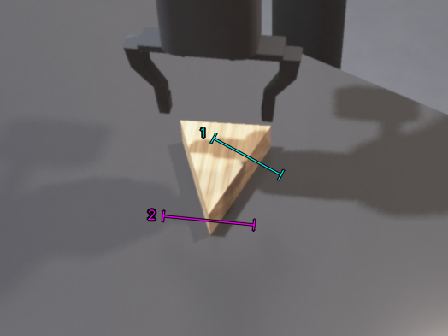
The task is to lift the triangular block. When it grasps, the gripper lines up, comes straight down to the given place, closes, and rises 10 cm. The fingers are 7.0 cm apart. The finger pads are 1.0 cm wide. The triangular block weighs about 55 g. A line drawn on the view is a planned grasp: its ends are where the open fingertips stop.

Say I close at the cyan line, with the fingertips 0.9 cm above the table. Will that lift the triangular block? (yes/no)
no
